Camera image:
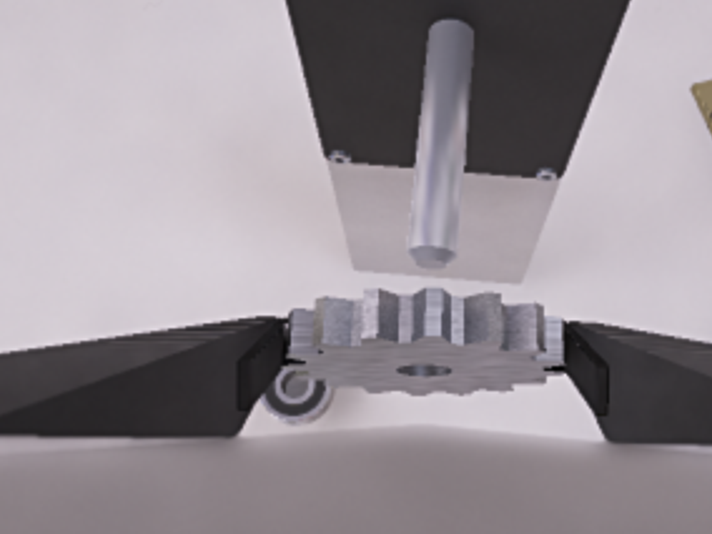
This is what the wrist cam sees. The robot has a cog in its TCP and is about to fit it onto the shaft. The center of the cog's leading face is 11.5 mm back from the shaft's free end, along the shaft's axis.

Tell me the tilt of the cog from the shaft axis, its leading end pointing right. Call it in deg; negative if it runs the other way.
-4
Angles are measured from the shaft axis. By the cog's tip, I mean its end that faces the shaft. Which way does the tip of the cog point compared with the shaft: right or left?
Left
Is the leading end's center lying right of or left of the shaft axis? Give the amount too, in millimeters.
0 mm
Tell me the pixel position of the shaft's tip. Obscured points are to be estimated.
(431, 264)
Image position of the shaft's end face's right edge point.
(446, 265)
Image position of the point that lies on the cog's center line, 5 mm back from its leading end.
(424, 354)
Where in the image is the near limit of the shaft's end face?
(431, 259)
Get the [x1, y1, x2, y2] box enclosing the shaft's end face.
[415, 259, 446, 269]
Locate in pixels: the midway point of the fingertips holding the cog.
(424, 338)
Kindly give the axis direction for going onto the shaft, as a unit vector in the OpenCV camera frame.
[0.08, -0.92, 0.39]
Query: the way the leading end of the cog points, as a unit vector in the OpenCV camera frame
[0.01, -0.92, 0.39]
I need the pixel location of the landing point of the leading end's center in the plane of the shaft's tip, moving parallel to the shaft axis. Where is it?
(430, 272)
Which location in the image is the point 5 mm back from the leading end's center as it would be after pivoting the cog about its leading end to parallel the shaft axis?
(422, 354)
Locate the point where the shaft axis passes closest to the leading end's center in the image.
(425, 322)
